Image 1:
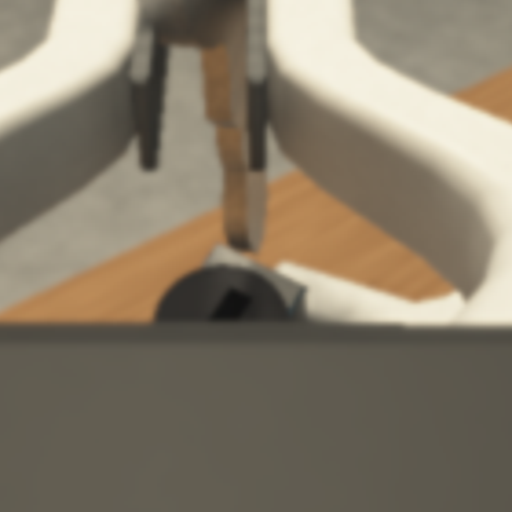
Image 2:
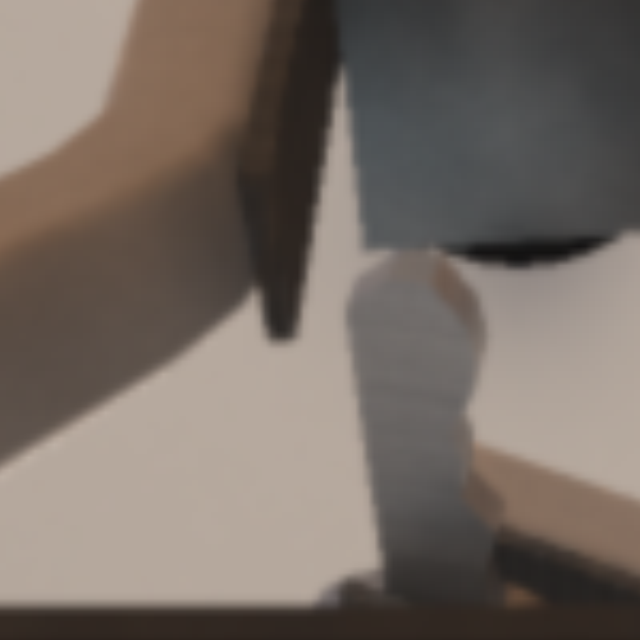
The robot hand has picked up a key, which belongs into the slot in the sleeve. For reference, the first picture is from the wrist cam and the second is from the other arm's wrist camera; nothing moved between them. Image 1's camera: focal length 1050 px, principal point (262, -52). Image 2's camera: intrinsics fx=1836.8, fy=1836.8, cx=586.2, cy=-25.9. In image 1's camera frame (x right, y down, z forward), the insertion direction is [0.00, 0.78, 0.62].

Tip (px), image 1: (250, 242)
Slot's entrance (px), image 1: (221, 323)
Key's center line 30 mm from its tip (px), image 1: (220, 17)
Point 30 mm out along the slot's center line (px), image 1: (212, 122)
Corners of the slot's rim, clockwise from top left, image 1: (230, 286), (253, 297), (211, 363), (187, 350)
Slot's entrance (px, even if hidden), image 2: (524, 178)
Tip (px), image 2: (415, 265)
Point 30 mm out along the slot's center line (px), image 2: (542, 555)
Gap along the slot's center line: 6 mm
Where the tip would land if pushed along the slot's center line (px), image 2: (407, 182)
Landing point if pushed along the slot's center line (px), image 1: (250, 276)
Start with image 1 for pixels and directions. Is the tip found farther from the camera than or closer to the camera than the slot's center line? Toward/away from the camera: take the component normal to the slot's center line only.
Farther
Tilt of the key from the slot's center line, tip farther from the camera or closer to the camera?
Closer
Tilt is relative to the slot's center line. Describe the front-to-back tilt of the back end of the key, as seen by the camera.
Leaning away from the camera
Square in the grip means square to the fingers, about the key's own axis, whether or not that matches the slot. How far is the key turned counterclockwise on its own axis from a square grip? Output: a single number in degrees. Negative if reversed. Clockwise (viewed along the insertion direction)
-13
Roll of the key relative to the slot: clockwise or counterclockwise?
Counterclockwise
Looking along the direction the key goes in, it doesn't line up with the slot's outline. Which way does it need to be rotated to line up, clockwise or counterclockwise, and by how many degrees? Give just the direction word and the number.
clockwise 16
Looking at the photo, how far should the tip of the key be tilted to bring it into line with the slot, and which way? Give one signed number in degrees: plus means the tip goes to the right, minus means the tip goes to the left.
-4°
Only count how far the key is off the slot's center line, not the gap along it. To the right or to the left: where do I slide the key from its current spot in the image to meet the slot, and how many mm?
To the left, 3 mm
